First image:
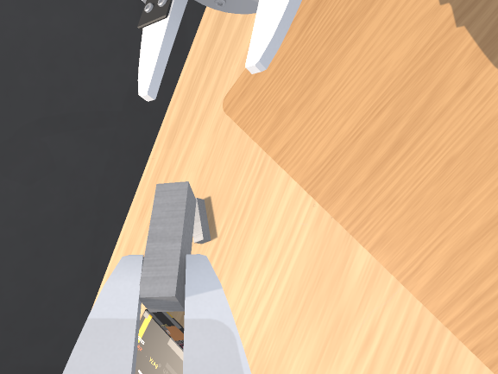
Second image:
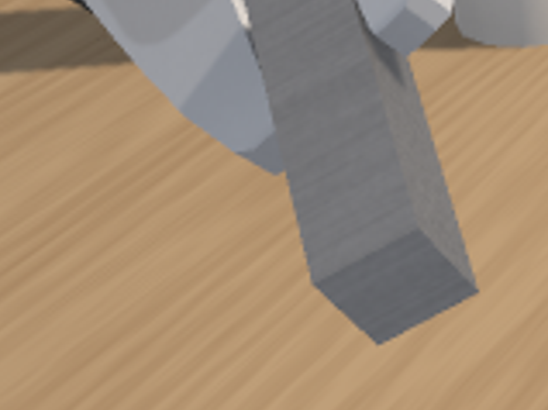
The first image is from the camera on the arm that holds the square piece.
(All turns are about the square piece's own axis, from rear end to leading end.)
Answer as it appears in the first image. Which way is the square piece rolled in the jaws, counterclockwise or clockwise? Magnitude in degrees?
12.7° counterclockwise
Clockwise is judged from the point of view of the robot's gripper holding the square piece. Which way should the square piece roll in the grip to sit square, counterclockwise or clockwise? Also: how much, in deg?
12.7° clockwise
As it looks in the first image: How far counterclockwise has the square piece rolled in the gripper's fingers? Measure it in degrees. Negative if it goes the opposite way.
12.7
